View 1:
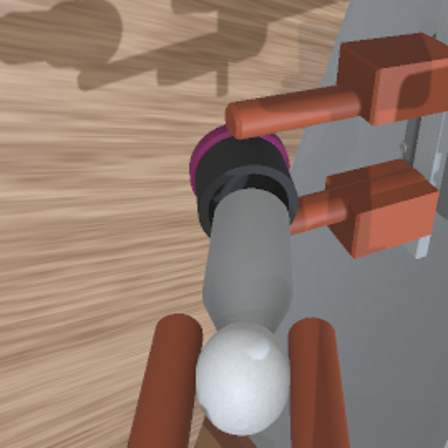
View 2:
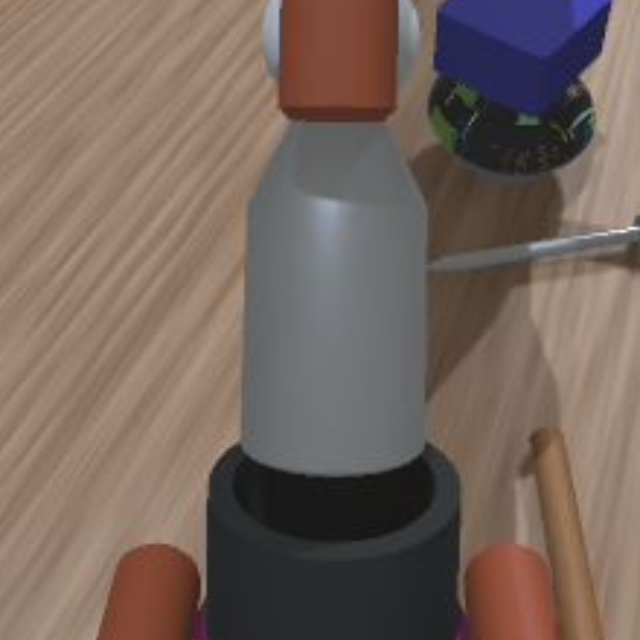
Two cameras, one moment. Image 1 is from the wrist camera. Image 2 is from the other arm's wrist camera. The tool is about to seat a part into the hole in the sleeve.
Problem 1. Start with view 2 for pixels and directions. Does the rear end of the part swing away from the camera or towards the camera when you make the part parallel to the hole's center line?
Towards
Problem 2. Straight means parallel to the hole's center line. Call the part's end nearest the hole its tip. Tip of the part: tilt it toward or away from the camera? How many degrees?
Away, 11°
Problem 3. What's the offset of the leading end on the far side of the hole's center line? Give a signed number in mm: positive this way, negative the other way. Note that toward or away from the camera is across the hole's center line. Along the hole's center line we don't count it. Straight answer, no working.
-0.1
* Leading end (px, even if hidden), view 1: (251, 219)
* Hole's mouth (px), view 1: (249, 208)
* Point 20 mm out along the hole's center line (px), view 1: (260, 257)
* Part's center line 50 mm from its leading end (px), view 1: (242, 384)
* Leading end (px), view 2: (332, 444)
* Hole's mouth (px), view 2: (334, 479)
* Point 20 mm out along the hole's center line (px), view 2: (337, 315)
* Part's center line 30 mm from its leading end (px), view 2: (337, 187)
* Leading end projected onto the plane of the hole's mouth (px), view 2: (331, 480)
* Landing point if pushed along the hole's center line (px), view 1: (249, 209)
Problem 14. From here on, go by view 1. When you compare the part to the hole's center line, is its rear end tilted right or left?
Left
